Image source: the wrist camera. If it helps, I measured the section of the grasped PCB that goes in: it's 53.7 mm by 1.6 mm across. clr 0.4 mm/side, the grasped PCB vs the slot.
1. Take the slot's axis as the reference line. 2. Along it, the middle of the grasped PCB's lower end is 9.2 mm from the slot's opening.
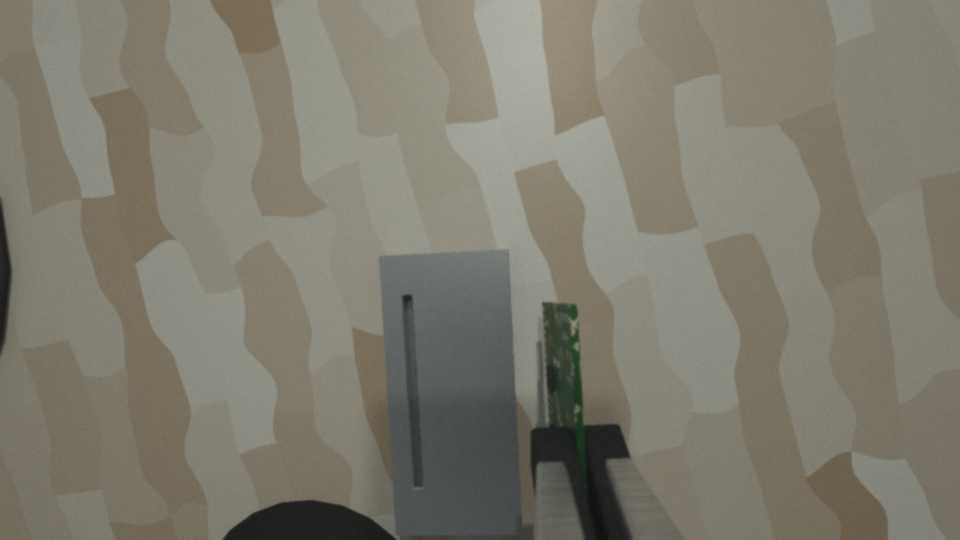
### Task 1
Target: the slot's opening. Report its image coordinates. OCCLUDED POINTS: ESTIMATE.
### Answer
[412, 392]
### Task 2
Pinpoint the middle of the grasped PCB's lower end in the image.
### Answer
[550, 406]
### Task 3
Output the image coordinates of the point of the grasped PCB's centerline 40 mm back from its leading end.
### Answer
[580, 452]
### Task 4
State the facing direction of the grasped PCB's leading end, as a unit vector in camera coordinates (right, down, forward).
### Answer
[0.01, 0.05, 1.00]
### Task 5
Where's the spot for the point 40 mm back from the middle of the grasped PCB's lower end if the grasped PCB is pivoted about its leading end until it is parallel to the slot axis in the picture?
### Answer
[564, 473]
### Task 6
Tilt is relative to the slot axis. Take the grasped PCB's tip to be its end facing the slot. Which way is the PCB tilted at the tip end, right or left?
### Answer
Left
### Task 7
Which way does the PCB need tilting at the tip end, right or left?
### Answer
Right
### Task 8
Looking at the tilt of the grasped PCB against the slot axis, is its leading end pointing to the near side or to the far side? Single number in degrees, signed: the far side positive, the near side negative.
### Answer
6
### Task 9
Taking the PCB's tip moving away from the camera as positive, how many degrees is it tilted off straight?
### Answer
6°
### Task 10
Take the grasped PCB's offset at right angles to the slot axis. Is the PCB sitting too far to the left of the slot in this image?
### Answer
No
